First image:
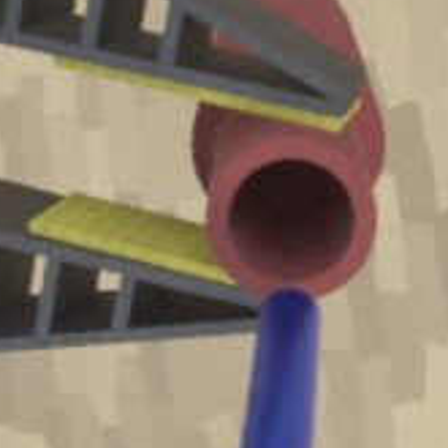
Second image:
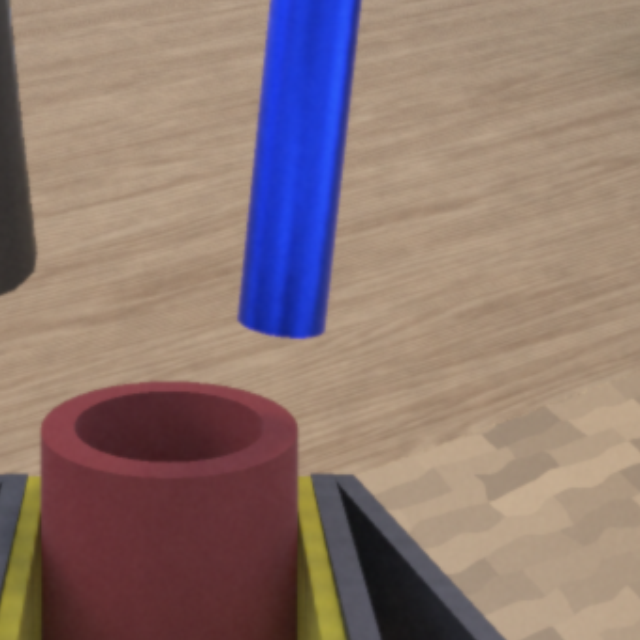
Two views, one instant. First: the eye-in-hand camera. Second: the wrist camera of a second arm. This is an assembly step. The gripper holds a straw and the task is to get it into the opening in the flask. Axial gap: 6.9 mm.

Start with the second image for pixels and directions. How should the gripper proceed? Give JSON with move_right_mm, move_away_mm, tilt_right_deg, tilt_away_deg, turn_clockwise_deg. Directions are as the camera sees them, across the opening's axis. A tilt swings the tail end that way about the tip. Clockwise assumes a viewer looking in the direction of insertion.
{"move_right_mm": -8.1, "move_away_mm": -1.9, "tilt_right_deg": -6, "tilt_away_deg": 2, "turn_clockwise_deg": 0}
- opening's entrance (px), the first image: [291, 220]
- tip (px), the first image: [290, 316]
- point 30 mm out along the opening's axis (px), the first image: [295, 318]
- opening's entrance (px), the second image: [169, 423]
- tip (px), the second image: [281, 323]
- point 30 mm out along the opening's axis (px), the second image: [169, 6]
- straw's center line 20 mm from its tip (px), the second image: [310, 51]
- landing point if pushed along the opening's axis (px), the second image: [280, 416]
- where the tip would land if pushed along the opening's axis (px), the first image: [289, 294]
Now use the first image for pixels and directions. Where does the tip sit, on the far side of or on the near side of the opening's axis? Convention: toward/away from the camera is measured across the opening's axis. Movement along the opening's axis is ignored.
far side
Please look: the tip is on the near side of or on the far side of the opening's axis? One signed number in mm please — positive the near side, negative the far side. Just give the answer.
-8.3
